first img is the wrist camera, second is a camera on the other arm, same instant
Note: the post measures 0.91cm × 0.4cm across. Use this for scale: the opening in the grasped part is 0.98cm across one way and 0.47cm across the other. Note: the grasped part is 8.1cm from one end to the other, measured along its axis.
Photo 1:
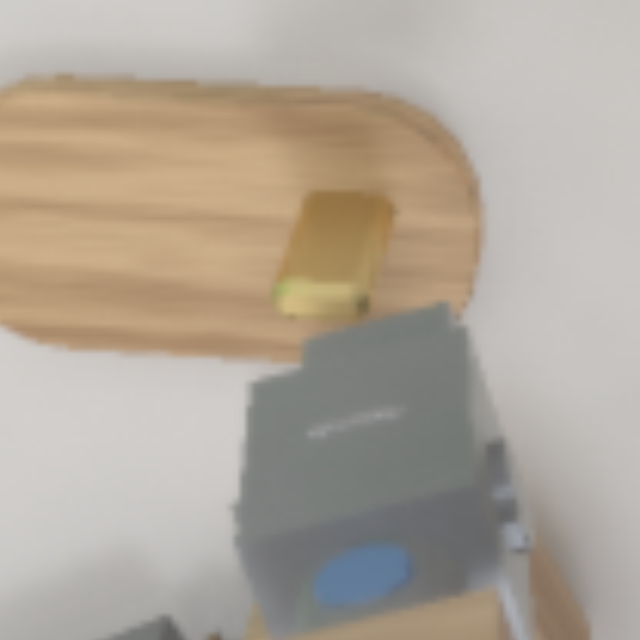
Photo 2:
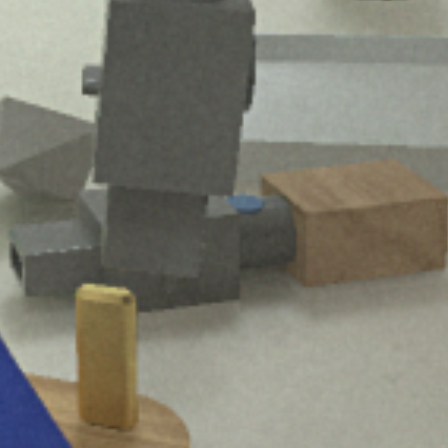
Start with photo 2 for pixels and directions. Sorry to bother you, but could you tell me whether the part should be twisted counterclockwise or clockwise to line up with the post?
Clockwise

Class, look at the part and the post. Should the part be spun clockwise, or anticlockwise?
clockwise

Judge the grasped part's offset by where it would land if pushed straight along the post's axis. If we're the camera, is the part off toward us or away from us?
toward us

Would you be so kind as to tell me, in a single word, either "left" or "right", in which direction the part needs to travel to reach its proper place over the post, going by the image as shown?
left

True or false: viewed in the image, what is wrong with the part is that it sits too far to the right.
True

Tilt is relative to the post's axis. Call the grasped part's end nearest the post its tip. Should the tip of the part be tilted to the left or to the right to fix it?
The tip should be tilted to the right.

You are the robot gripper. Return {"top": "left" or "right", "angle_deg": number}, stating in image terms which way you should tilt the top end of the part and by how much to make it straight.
{"top": "left", "angle_deg": 6}
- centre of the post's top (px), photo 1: (318, 306)
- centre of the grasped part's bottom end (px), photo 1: (388, 358)
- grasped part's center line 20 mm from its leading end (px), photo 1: (387, 474)
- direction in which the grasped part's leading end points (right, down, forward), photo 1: [0.01, -0.50, 0.87]
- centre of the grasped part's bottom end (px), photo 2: (149, 259)
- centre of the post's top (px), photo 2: (105, 289)
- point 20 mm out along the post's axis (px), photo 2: (102, 159)
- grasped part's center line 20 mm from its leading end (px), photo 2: (163, 127)
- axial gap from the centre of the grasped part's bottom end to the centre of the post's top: 6.4 mm
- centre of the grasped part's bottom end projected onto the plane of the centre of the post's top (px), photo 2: (149, 300)
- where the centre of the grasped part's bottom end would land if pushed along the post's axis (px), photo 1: (396, 325)
